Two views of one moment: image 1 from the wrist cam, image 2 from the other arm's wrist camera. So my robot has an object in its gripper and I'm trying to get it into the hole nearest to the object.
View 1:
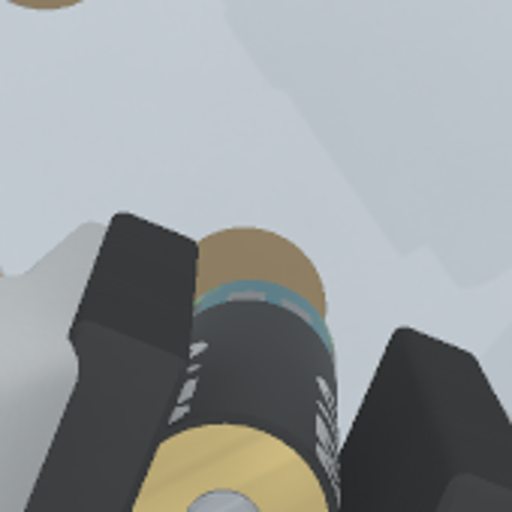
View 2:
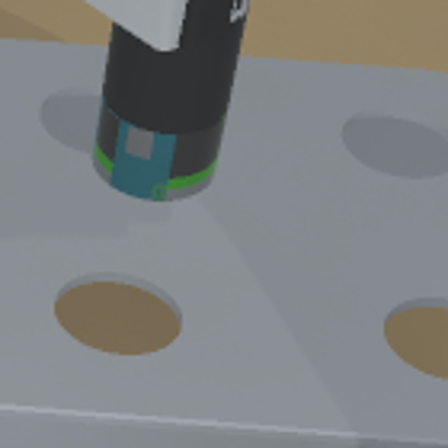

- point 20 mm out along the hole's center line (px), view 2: (146, 182)

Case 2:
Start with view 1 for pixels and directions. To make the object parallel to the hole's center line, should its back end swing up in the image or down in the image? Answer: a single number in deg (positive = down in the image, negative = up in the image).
1
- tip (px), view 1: (251, 362)
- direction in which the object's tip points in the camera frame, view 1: [0.04, -0.24, 0.97]

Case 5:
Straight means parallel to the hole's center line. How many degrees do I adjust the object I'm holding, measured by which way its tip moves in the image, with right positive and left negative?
-3°
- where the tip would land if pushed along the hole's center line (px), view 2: (121, 311)
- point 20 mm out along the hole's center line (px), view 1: (245, 354)
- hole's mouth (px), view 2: (118, 313)
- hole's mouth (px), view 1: (243, 309)
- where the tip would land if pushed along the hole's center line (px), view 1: (249, 311)
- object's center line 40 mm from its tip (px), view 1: (230, 485)
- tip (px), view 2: (153, 164)

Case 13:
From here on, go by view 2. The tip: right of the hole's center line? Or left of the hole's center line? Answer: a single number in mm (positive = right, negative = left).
0.3

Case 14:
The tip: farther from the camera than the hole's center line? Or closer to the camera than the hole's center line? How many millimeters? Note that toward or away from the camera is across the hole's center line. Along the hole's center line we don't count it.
farther, 0.4 mm
